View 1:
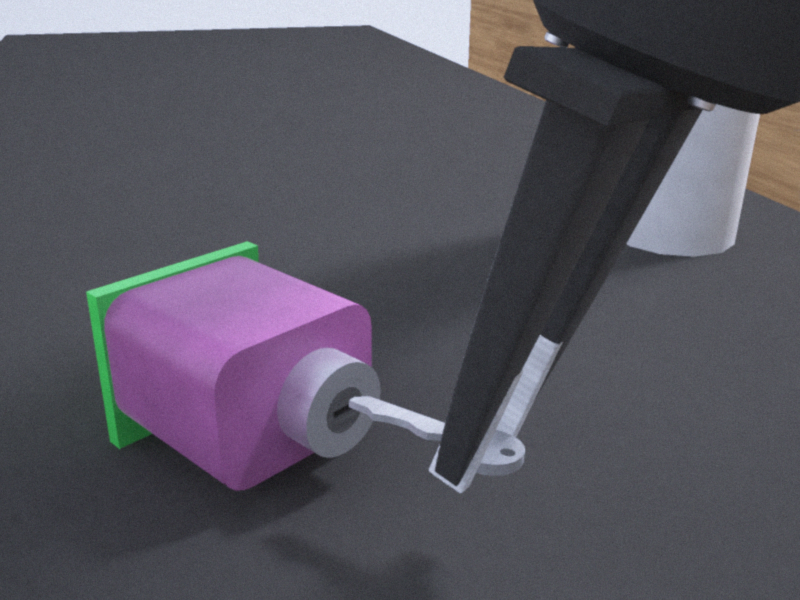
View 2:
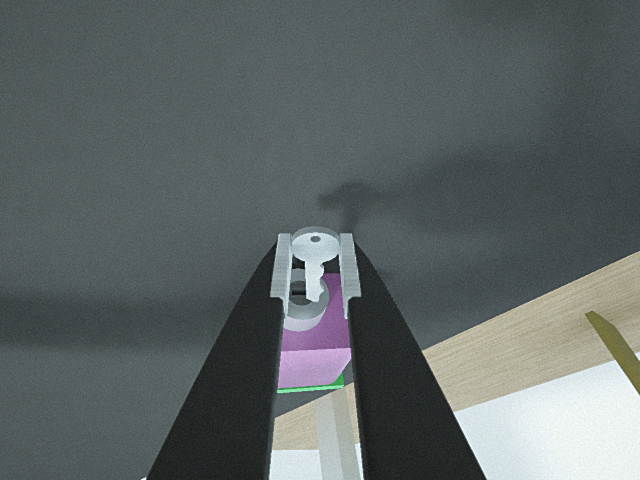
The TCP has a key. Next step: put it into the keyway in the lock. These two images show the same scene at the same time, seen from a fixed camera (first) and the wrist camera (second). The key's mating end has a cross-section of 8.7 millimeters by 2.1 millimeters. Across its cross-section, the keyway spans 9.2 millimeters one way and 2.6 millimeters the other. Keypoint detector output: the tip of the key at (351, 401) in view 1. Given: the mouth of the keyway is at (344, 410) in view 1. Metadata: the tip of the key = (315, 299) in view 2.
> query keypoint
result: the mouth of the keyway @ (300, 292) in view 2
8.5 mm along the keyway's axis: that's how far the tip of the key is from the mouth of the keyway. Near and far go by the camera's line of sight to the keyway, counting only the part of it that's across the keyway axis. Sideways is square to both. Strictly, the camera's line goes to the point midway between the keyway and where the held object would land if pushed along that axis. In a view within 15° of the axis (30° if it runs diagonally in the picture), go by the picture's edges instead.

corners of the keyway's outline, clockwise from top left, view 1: (333, 412), (355, 400), (356, 407), (333, 419)
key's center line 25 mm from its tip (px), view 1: (428, 429)
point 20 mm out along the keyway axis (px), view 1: (394, 436)
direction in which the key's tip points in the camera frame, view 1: [-0.85, -0.24, 0.48]
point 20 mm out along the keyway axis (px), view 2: (307, 270)
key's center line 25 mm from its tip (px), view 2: (315, 270)
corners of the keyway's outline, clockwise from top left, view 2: (291, 290), (309, 290), (309, 294), (292, 295)
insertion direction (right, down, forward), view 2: [-0.20, 0.65, 0.73]
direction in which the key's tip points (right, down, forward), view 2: [-0.01, 0.65, 0.76]
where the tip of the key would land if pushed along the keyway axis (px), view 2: (312, 307)
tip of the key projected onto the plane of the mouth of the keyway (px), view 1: (331, 391)
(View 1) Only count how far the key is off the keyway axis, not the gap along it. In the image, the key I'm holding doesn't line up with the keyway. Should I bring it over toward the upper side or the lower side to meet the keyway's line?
lower
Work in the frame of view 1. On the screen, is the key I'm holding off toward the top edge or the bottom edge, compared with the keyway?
top
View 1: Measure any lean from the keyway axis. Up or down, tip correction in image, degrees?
Up 7°
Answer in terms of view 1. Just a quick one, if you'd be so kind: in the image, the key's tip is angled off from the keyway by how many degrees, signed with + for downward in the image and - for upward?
+7°
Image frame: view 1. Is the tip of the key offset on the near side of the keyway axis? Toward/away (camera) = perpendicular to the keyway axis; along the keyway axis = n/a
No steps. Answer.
yes
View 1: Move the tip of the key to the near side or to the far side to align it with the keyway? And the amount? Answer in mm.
10 mm to the far side
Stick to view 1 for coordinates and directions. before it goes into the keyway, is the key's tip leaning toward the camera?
yes
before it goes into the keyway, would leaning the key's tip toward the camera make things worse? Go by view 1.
yes
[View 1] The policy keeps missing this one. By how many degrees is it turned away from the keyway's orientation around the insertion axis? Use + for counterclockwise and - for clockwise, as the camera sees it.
-7°
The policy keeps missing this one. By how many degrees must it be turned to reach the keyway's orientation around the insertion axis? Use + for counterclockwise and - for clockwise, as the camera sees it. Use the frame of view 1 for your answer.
7°
